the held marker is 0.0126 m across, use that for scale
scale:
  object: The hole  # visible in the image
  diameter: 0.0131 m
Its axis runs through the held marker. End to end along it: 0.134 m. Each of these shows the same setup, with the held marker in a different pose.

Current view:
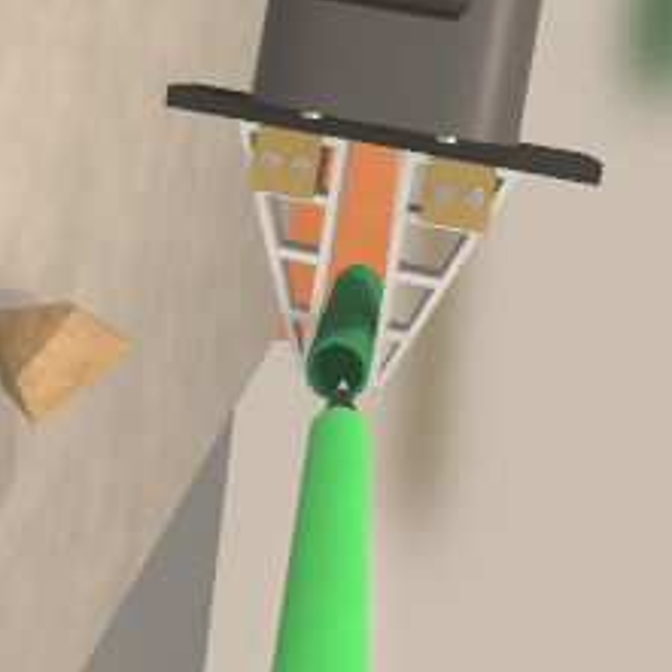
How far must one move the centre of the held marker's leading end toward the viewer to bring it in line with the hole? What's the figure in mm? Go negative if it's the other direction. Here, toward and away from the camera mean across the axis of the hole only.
1
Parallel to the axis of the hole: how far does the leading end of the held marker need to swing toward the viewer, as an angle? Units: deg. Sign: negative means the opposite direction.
2

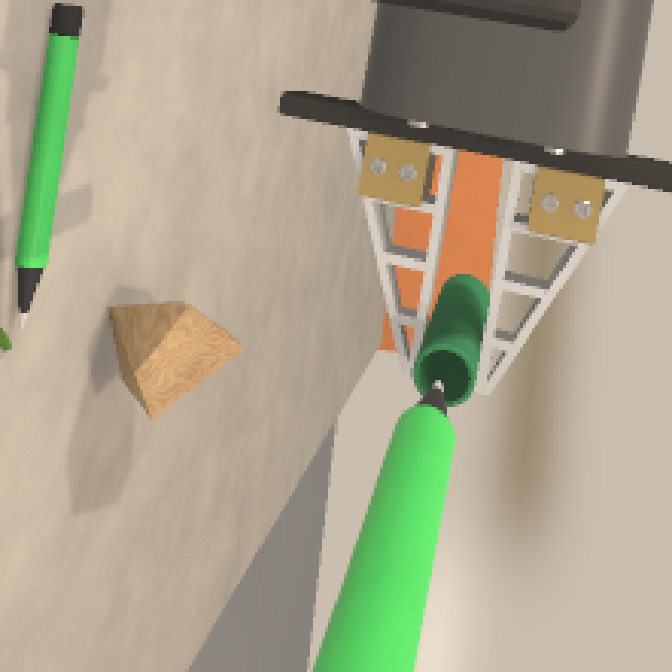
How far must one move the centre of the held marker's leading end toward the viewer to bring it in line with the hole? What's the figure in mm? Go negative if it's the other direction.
-2
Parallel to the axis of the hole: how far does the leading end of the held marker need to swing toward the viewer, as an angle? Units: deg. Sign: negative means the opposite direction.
0

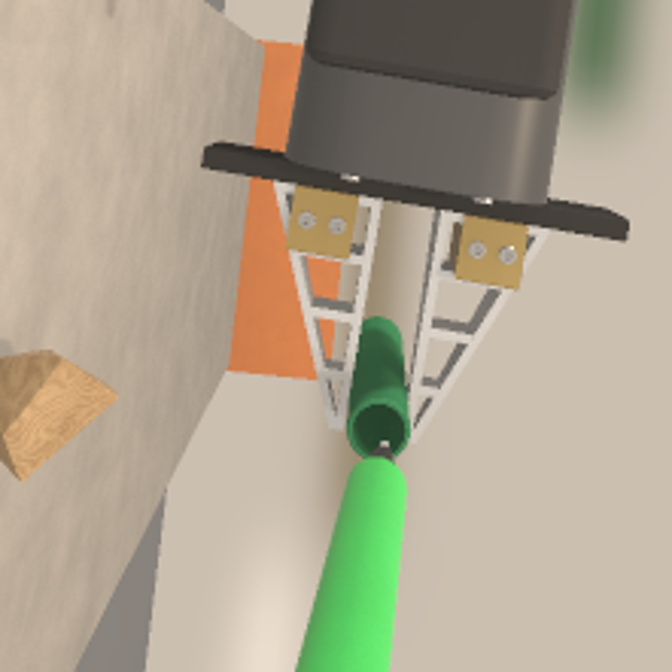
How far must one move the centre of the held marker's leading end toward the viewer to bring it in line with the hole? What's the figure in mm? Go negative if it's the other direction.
-1
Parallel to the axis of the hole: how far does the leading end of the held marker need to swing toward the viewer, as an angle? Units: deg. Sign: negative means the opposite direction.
7

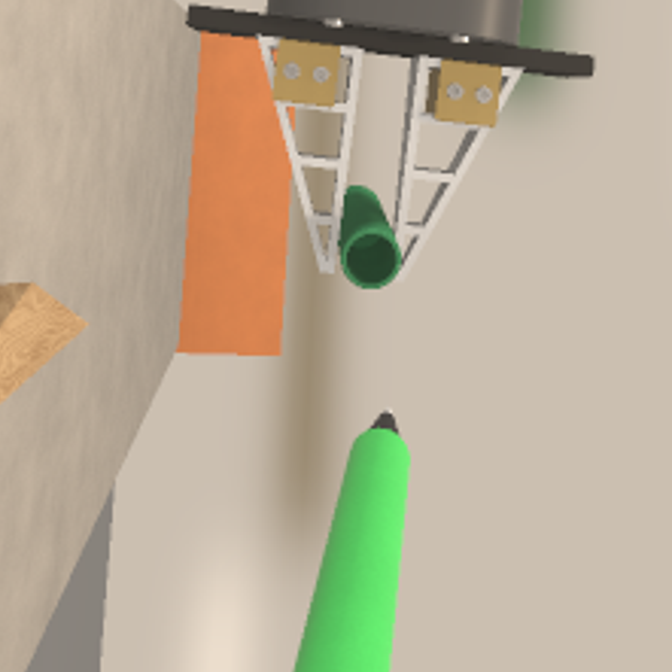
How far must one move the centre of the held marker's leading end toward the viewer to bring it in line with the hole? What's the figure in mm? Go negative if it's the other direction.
30
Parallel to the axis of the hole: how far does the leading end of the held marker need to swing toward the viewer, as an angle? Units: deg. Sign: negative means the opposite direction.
5
